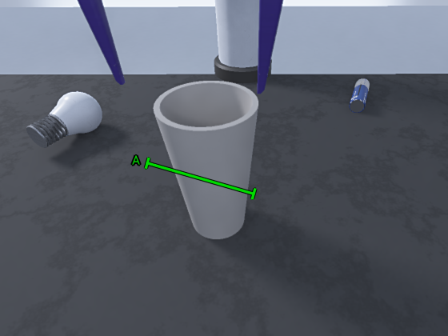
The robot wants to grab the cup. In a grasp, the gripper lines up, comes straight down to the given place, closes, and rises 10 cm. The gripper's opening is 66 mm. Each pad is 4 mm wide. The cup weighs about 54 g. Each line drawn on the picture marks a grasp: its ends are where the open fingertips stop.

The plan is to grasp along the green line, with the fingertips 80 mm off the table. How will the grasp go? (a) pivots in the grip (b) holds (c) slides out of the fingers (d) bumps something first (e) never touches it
e
